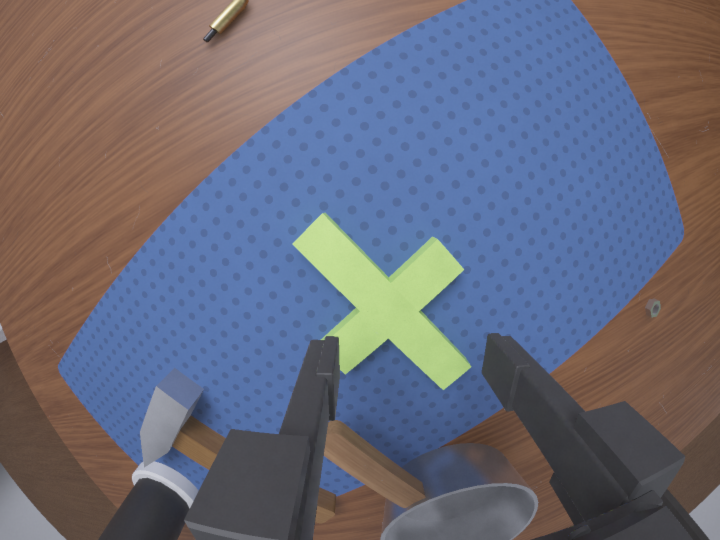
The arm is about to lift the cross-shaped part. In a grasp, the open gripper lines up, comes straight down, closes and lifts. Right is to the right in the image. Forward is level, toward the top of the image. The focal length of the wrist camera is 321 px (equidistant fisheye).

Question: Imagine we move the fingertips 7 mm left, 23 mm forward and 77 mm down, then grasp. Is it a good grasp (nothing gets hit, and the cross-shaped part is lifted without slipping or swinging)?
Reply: No

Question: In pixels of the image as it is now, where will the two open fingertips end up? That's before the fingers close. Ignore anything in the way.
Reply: [336, 274] and [440, 275]

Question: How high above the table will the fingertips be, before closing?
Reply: -4 mm

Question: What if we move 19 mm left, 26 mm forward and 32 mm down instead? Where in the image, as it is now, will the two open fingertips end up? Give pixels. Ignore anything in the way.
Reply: [307, 287] and [437, 288]
